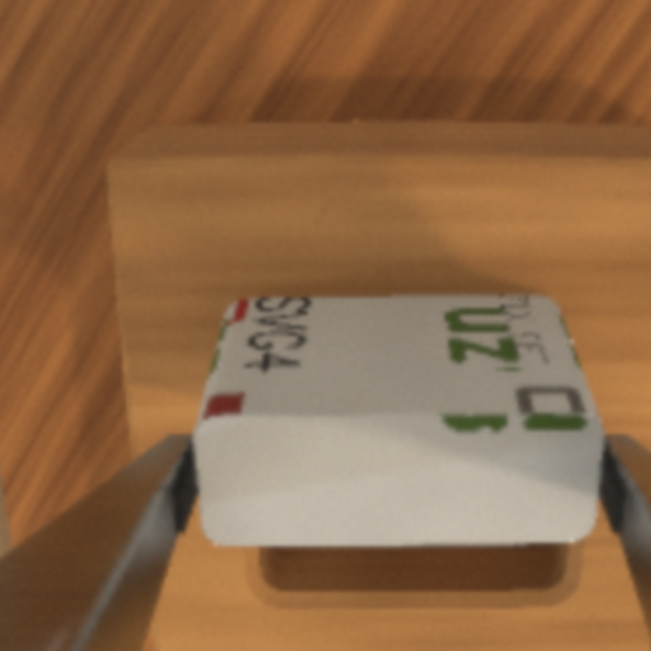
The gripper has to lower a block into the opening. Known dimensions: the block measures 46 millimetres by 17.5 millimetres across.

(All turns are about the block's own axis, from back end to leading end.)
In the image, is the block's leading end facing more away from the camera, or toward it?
away
